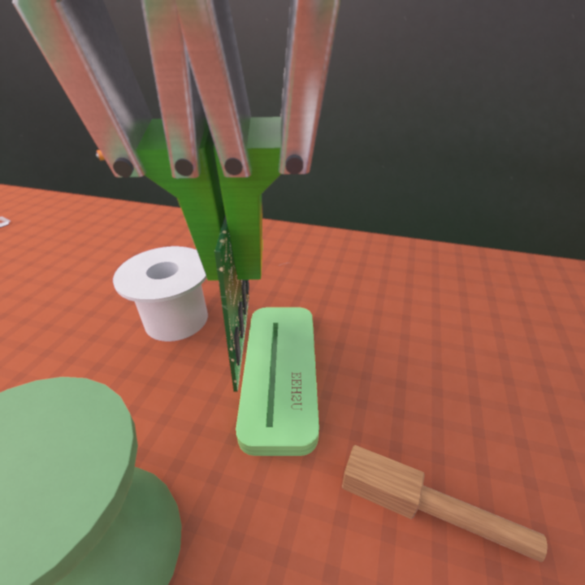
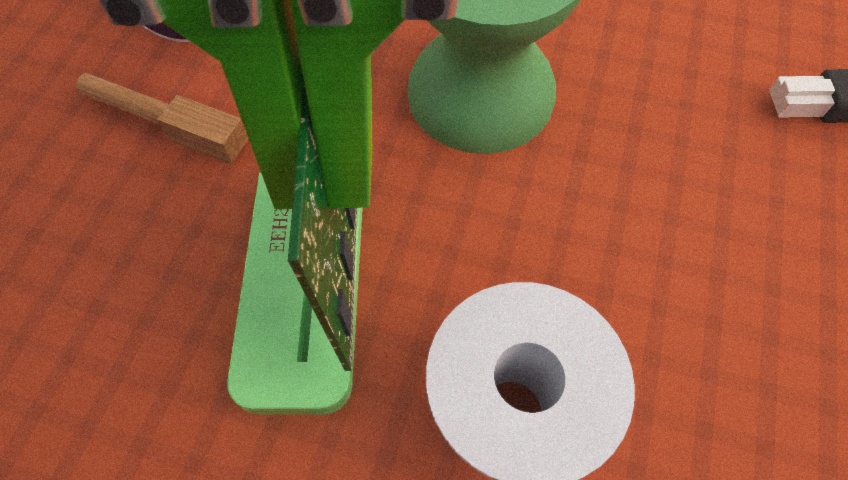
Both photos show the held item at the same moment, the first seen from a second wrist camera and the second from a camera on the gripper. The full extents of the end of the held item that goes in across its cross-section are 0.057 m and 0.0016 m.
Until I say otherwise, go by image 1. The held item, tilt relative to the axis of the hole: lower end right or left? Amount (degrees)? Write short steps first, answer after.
Lower end at (242,337)
30 mm back along its center line: (237,281)
If it were straight, that would be at (234,282)
The difference has a component of 2.5 px right
At about 2.65 px/mm, that's 2.5 / 2.65 = 0.9 mm
Its top leans asin(0.9 / 30) = 2° that way, so its lower end points left
Answer: Left, 2 degrees
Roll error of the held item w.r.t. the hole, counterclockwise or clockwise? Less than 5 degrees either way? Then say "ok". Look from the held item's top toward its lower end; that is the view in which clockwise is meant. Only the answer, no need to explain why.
ok
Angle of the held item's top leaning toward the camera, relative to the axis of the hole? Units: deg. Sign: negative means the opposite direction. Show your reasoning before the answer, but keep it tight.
Lower end at (242,337)
30 mm back along its center line: (237,281)
If it were straight, that would be at (234,282)
The difference has a component of 0.0 px away from the camera
At about 1.53 px/mm, that's 0.0 / 1.53 = 0.0 mm
Its top leans asin(0.0 / 30) = 0° that way
Answer: 0
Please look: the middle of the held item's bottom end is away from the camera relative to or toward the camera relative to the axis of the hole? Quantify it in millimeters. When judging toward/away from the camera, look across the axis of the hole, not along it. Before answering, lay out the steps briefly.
Image 1: lower end at (242,337), hole at (272,367)
Image 2: lower end at (352,263), hole at (311,261)
Let g be the gap along the axis, d the offset away from image 1's camera, and s the offset to the right in image 1
s ≈ -11.8 mm
In image 1 it looks 13.6 mm out along the axis: 0.65 g + 0.76 d + 0.04 s = 13.6
In image 2 it looks -4.1 mm out along the axis: 0.47 g - 0.86 d + 0.21 s = -4.1
Solving: g = 11.9 mm, d = 8.4 mm
Answer: Away, 8.4 mm
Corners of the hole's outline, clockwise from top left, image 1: (273,322), (278,322), (272,427), (265,427)
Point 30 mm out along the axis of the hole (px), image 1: (269,316)
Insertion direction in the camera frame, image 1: [0.01, 0.78, 0.63]
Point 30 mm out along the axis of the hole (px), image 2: (291,205)
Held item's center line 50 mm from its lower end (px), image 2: (316,149)
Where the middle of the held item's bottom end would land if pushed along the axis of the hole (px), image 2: (356,282)
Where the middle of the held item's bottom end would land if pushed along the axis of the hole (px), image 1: (245,356)
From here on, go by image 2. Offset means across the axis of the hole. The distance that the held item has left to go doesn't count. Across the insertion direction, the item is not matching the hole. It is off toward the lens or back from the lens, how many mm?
Toward the lens, 10.4 mm.
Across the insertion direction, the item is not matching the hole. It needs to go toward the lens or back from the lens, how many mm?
Back from the lens, 10.4 mm.
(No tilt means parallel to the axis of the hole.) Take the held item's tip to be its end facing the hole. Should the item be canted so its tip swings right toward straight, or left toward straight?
Left
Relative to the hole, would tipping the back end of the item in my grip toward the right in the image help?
Yes
